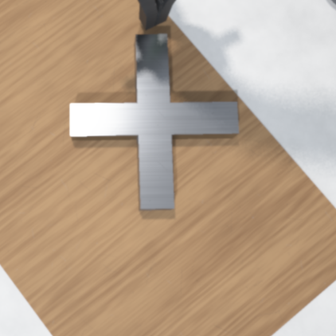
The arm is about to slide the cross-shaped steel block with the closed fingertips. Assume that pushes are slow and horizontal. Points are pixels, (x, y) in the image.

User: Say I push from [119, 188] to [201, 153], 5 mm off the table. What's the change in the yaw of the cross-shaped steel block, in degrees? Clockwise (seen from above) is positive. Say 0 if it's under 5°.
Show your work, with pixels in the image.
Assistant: In the image, it goes mostly right.
The center of mass is at [153, 121].
The push's line passes below the center of mass.
Pushing right, below the center of mass, turns it counterclockwise.
Answer: -47
